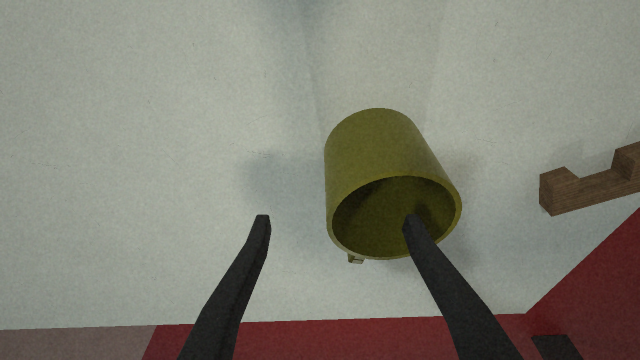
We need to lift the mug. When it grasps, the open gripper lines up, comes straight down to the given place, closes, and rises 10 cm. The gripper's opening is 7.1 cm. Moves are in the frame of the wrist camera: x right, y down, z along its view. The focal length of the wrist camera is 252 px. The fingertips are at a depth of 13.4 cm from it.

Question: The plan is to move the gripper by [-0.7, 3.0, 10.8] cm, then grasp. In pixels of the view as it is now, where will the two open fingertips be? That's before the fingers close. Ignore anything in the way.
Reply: [285, 234] and [359, 234]

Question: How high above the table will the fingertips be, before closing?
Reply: 2.7 cm

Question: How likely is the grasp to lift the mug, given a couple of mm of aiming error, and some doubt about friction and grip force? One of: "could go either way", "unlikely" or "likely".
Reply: unlikely
